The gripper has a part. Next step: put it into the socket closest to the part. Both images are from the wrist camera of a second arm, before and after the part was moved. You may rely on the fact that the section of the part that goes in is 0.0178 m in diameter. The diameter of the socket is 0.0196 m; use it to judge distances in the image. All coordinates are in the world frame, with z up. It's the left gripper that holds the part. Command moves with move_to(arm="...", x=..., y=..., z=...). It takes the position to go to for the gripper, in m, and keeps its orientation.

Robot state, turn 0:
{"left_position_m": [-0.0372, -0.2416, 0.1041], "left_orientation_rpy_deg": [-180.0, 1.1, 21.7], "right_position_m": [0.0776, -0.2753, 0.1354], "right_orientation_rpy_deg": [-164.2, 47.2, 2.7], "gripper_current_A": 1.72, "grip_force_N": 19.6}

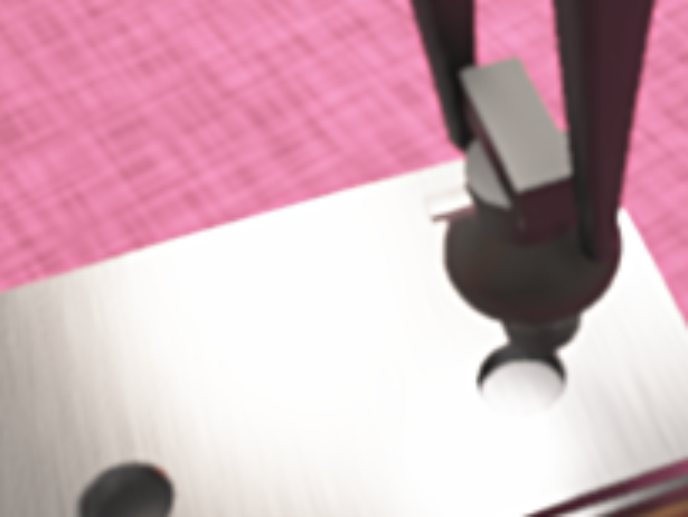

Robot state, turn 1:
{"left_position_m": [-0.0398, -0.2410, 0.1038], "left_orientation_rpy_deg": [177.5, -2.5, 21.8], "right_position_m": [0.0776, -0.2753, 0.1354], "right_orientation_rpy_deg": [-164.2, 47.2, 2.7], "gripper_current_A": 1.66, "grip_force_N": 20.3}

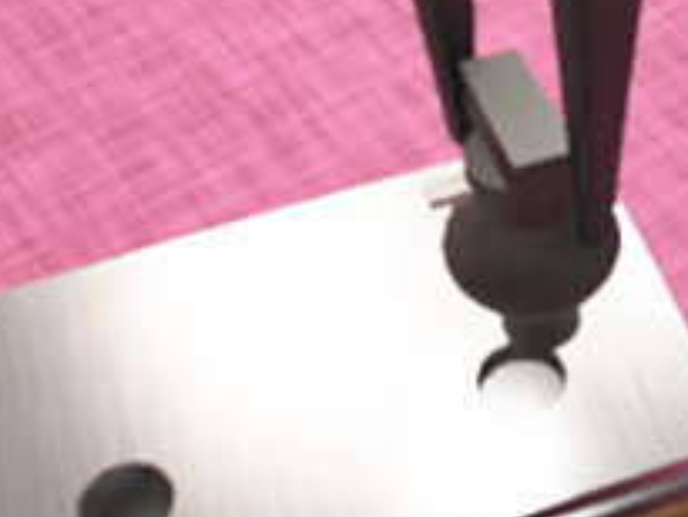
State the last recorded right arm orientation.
[-164.2, 47.2, 2.7]
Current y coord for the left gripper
-0.2410 m
